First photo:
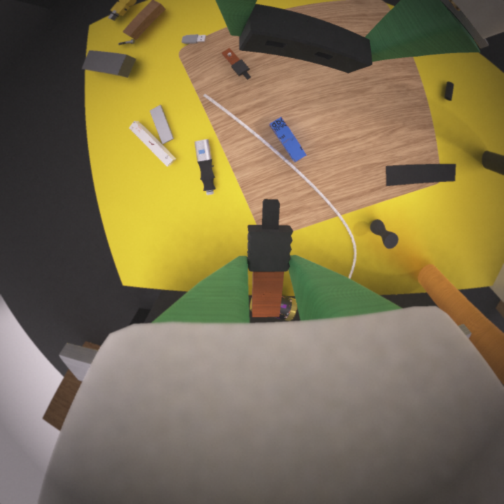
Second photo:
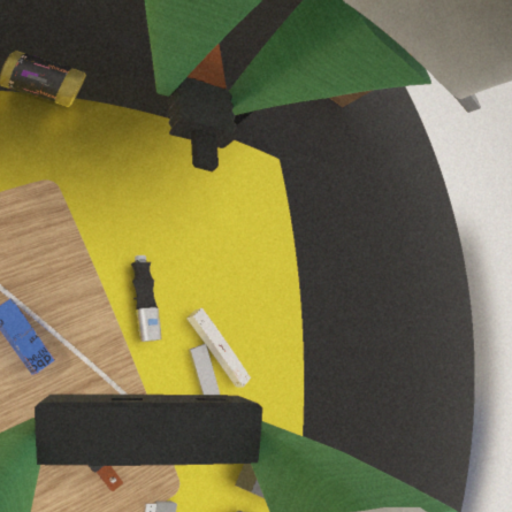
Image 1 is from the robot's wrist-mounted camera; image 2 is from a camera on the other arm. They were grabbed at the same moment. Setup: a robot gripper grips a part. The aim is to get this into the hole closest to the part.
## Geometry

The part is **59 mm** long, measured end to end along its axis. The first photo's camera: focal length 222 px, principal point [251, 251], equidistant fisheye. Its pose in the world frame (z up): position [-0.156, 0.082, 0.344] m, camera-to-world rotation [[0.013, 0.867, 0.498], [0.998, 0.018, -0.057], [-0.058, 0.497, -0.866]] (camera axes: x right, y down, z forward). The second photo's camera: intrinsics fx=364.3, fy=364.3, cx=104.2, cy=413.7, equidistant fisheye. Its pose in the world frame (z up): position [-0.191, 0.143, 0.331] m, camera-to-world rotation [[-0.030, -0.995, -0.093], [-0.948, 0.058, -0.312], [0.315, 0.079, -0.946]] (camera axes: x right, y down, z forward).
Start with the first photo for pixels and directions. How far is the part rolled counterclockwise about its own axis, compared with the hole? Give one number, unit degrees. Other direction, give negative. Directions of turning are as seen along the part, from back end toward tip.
14
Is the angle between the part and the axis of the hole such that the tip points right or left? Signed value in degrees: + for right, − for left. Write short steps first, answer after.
Tip at [271, 199]
50 mm back along its center line: [266, 297]
If it were straight, that would be at [268, 296]
The difference has a component of 2.4 px left
At about 1.93 px/mm, that's 2.4 / 1.93 = 1.2 mm
Its back end leans asin(1.2 / 50) = 1° that way, so its tip points right
=> 1
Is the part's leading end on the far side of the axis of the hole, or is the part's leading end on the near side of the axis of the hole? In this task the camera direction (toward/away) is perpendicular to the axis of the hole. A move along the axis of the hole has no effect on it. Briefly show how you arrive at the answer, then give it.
The first photo: tip at [271, 199], hole at [275, 44]
The second photo: tip at [205, 168], hole at [211, 399]
Let g be the gap along the axis, d the offset away from the first photo's camera, and s the offset to the right in the first photo
s ≈ -2.1 mm
In the first photo it looks 61.1 mm out along the axis: 0.88 g + 0.48 d + 0.01 s = 61.1
In the second photo it looks -0.2 mm across the axis (right is positive): -0.61 d - 0.79 s = -0.2
Solving: g = 67.8 mm, d = 3.0 mm
=> Far side
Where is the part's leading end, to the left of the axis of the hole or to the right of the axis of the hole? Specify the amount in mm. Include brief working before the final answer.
Tip at [271, 199], hole at [275, 44]
Gap along the axis ≈ 68.1 mm
Pushed straight in, it lands at [270, 47]
Its miss has a component of 5.1 px left
Scale that way ≈ 2.47 px/mm
Offset = 5.1 / 2.47 = 2.1 mm
=> 2.1 mm left
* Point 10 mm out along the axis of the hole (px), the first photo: [276, 64]
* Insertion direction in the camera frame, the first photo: [-0.01, -0.91, -0.42]
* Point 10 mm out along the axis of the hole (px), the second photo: [212, 362]
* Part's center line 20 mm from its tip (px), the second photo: [202, 116]
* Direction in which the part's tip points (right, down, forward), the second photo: [-0.02, 0.98, 0.18]
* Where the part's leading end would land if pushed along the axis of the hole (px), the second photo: [210, 397]
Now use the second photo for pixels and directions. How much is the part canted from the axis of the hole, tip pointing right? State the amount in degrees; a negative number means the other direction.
-1
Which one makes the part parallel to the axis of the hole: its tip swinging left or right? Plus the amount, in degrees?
1° right
